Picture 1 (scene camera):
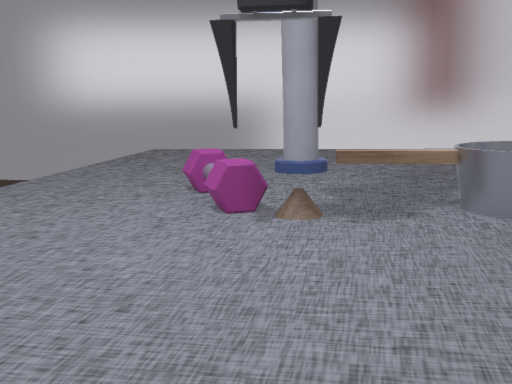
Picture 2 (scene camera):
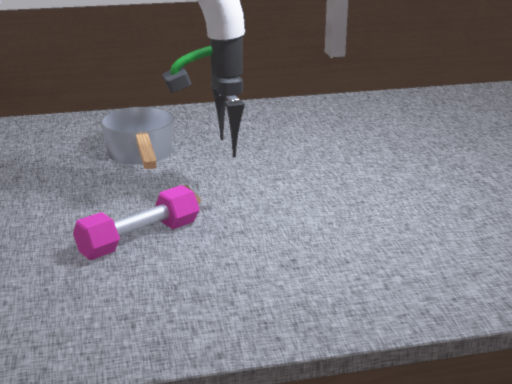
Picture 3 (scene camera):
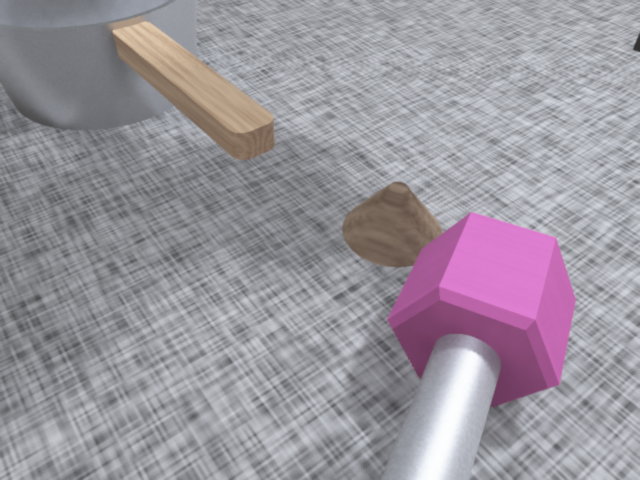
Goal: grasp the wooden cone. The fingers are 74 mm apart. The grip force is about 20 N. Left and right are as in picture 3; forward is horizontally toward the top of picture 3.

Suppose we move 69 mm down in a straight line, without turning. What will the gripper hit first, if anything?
Nothing
